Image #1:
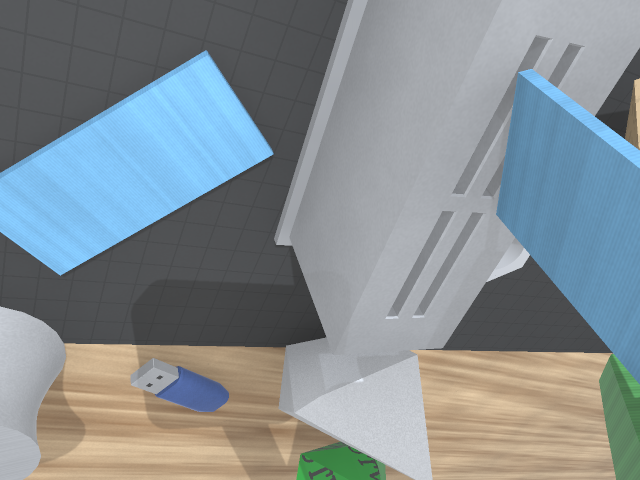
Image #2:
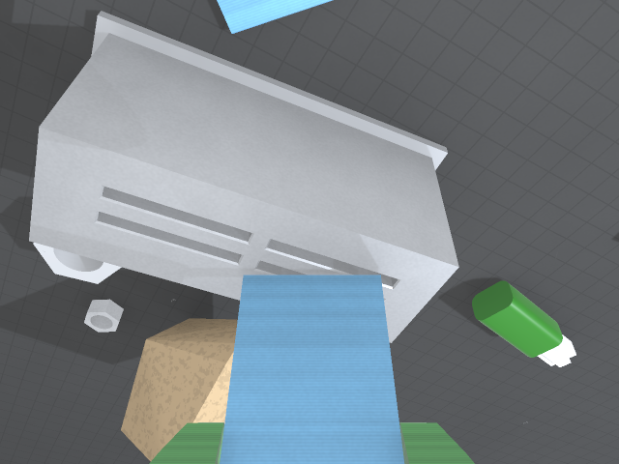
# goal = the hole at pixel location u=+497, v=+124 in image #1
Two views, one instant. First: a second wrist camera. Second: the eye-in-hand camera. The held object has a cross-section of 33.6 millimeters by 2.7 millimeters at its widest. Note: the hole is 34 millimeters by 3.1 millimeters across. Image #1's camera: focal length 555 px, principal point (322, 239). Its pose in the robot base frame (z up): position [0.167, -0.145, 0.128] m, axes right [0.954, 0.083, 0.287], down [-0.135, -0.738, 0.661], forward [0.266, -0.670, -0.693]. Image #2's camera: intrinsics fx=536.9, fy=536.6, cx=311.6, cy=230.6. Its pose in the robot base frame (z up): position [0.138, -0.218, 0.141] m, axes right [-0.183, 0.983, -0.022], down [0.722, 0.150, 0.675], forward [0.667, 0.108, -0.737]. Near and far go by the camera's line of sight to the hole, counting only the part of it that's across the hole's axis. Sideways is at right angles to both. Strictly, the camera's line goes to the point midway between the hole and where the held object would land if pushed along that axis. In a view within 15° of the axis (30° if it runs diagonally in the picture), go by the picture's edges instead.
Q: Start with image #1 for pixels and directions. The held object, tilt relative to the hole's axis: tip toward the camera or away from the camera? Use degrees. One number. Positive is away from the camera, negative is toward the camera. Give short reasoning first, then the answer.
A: If it were straight, the held object would be seen about 49° from end-on
It's seen about 48° from end-on
Its tail end leans 49 - 48 = 1° toward the camera, so its tip points away from the camera
Answer: 1
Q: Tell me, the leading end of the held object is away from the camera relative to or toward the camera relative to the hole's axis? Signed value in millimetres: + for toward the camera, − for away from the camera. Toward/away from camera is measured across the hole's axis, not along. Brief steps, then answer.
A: Image #1: tip at (511, 148), hole at (497, 124)
Image #2: tip at (312, 278), hole at (334, 265)
Let g be the gap along the axis, d the offset away from image #1's camera, and s the offset to the right in image #1
s ≈ -1.2 mm
In image #1 it looks 5.4 mm out along the axis: 0.72 g + 0.69 d = 5.4
In image #2 it looks -5.5 mm across the axis (right is positive): -0.79 d + 0.61 s = -5.5
Solving: g = 1.7 mm, d = 6.0 mm
Answer: -6.0
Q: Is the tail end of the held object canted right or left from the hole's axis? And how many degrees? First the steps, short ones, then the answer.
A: Tip at (511, 148)
30 mm back along its center line: (612, 247)
If it were straight, that would be at (609, 251)
The difference has a component of 4.5 px right
At about 6.7 px/mm, that's 4.5 / 6.7 = 0.7 mm
Its tail end leans asin(0.7 / 30) = 1° that way, so its tip points left
Answer: Right, 1°
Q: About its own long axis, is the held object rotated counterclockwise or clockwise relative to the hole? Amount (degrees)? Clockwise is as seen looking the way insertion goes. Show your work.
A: Across its tip, its midline runs from (505, 150) to (517, 147)
Matched to the hole, that would run from (506, 148) to (516, 149)
So it's rolled about 23° counterclockwise
Answer: Counterclockwise, 23°
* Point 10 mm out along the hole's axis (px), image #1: (525, 153)
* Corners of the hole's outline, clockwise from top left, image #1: (536, 37), (550, 40), (465, 195), (452, 194)
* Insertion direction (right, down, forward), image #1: [-0.29, -0.66, 0.69]
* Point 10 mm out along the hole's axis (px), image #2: (334, 296)
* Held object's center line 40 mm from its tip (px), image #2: (312, 433)
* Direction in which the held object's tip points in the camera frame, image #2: [0.00, -0.68, 0.73]
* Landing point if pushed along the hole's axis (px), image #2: (312, 272)
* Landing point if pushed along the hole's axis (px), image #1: (506, 143)
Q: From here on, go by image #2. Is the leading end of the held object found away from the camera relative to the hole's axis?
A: Yes
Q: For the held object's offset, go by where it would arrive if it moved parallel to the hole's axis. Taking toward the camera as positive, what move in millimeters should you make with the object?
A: 2.9 mm
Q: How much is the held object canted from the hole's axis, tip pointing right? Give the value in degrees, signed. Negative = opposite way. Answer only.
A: -1
